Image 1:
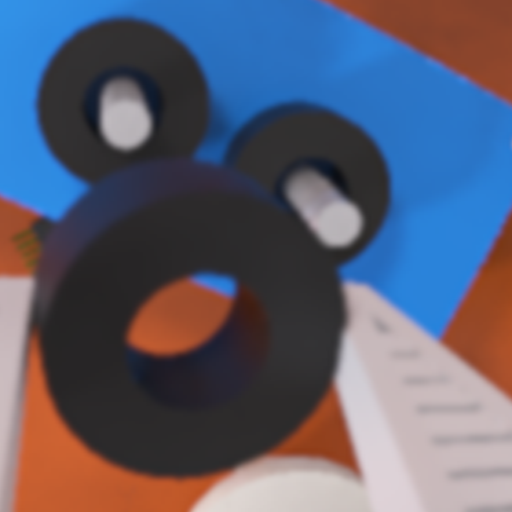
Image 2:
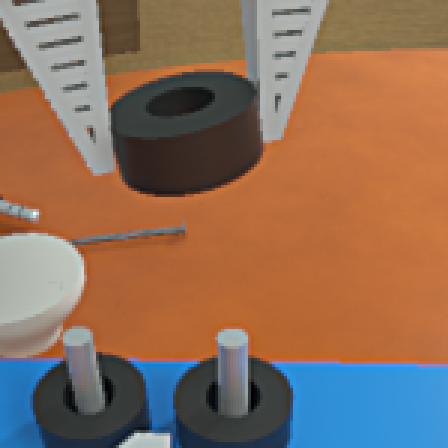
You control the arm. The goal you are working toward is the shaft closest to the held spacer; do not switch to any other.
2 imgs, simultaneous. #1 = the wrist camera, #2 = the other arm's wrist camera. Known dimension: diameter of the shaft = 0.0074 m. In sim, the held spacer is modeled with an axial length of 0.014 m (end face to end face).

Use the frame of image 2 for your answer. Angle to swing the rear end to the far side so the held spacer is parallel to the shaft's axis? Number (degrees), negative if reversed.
1.0

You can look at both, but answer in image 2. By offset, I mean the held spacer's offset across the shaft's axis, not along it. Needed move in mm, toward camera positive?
10.2 mm

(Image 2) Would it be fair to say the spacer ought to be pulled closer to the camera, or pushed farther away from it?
pulled

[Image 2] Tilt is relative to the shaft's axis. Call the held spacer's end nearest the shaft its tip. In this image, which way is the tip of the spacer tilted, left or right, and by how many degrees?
Right, 8.4 degrees
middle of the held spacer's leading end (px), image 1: (171, 294)
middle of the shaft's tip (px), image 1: (126, 124)
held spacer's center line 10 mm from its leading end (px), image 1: (191, 329)
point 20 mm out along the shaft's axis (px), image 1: (129, 147)
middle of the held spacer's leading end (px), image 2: (191, 157)
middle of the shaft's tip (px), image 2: (232, 337)
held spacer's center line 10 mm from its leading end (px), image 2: (183, 117)
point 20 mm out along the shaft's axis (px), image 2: (231, 272)
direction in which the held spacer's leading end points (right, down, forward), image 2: [0.09, 0.67, 0.74]
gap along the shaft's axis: 43.8 mm
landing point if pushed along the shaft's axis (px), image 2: (198, 312)
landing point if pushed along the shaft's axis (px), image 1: (151, 201)

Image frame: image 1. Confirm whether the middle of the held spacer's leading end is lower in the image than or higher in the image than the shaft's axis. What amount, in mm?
lower, 12.4 mm

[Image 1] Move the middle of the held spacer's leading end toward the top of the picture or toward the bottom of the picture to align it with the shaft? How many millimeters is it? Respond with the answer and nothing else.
up, 12.4 mm
